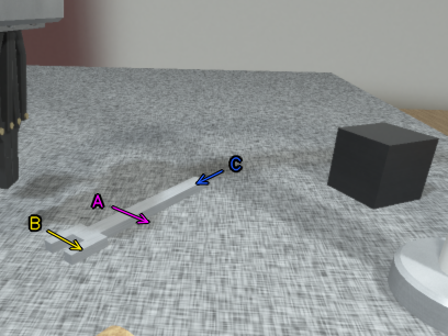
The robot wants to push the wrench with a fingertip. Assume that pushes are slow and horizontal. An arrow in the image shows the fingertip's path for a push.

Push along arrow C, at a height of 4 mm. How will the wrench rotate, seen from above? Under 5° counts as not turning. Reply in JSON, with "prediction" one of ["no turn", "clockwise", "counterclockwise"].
{"prediction": "no turn"}
